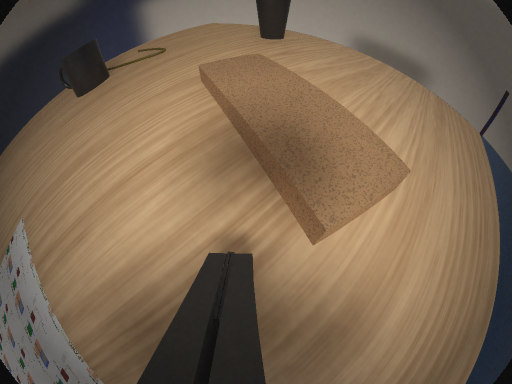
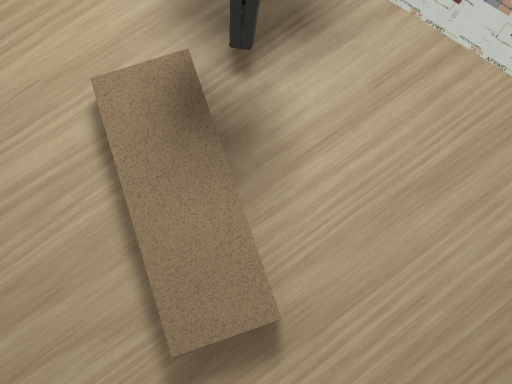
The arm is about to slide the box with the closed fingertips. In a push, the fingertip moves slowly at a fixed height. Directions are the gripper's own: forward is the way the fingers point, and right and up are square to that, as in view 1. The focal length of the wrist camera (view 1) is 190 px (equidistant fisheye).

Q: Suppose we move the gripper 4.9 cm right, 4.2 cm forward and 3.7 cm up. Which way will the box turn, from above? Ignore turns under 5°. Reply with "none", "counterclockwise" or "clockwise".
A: counterclockwise

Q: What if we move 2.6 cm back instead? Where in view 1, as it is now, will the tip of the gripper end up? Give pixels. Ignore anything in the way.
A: [225, 319]

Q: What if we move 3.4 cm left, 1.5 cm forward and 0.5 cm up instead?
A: [167, 236]

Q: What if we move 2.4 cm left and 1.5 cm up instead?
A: [170, 236]
